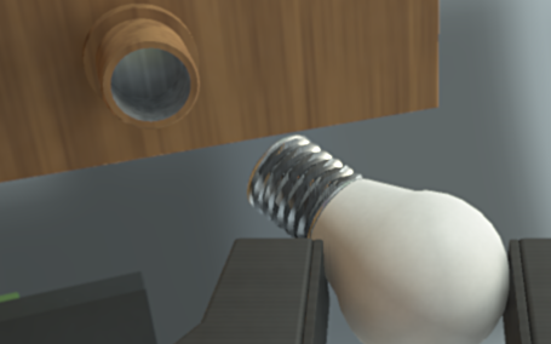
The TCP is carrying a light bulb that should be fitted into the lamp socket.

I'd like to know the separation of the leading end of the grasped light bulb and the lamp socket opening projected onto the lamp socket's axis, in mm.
42.3 mm
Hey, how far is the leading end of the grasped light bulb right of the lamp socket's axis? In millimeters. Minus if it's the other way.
11.3
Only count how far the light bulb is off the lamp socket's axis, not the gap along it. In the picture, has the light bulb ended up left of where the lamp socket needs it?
No
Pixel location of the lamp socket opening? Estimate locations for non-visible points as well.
[151, 85]
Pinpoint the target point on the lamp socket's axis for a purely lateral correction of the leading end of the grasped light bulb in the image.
[191, 192]
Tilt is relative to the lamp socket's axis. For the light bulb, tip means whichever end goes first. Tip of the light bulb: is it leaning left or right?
Left.
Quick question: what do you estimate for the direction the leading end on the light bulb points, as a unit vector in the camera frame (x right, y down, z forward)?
[-0.76, -0.52, 0.38]
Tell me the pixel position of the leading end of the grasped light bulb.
[278, 171]
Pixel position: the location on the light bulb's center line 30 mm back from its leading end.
[451, 299]
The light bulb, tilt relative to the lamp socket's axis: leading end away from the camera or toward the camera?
toward
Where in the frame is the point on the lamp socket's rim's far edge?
[168, 117]
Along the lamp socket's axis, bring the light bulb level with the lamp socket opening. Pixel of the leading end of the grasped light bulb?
[218, 72]
